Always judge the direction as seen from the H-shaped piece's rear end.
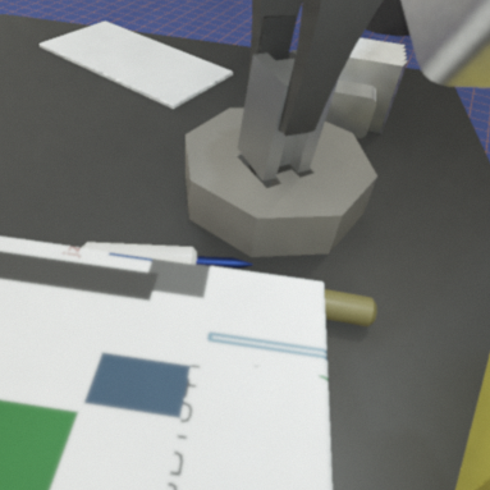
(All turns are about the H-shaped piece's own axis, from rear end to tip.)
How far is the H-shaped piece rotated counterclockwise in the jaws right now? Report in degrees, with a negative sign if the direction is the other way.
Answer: 4
